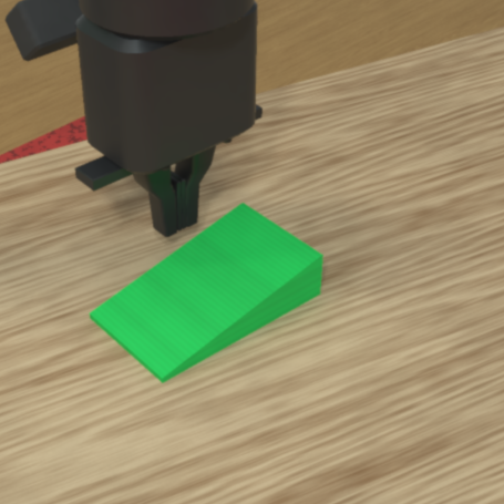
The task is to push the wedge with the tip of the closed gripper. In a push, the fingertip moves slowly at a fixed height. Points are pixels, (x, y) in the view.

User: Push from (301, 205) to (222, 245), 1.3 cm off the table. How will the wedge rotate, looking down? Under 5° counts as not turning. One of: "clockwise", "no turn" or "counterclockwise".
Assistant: counterclockwise
